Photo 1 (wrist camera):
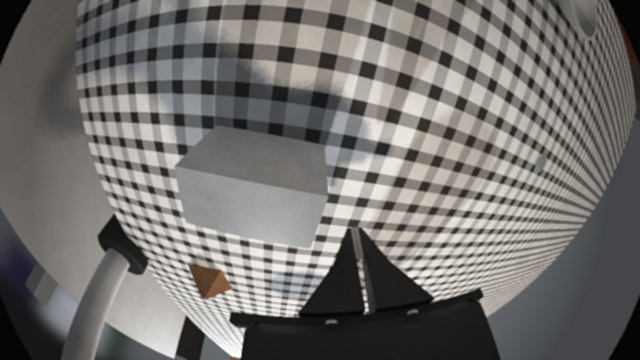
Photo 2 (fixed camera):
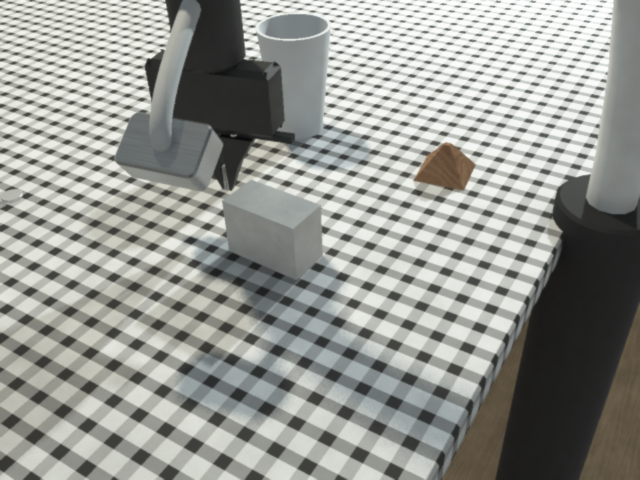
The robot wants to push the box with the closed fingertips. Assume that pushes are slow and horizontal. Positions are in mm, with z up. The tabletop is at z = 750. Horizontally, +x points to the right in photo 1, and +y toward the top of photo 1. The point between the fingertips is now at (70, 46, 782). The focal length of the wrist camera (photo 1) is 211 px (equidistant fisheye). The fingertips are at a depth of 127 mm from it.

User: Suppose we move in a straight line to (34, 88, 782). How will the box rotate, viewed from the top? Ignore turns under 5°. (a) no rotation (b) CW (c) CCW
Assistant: c
